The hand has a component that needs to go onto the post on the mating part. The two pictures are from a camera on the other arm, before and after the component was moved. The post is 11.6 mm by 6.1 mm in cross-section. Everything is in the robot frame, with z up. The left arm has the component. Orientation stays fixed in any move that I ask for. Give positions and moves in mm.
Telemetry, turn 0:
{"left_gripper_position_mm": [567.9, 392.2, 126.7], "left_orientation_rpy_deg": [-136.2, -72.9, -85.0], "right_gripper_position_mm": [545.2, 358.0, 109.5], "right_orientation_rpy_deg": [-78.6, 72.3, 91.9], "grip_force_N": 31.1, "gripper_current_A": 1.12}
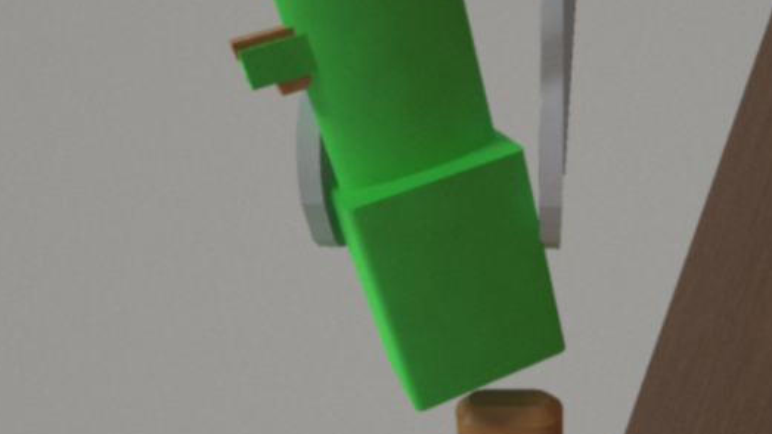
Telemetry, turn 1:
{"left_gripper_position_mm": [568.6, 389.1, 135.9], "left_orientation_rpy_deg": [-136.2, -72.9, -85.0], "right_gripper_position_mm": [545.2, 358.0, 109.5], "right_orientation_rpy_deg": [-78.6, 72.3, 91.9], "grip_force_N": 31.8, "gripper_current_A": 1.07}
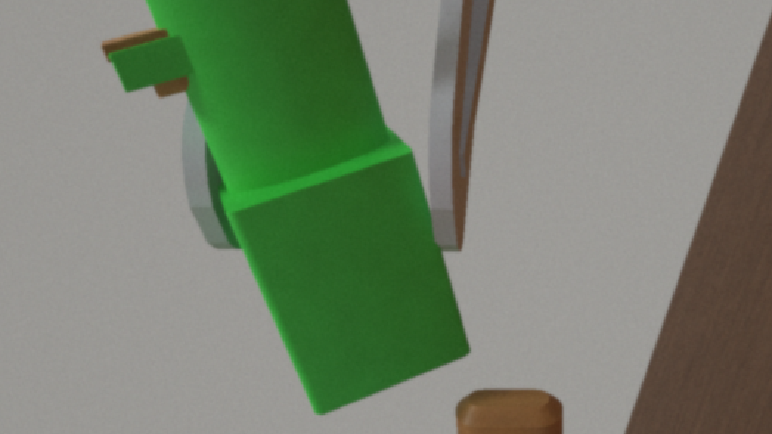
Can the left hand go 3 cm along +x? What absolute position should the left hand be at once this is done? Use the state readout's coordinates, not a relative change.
[598.6, 389.1, 135.9]
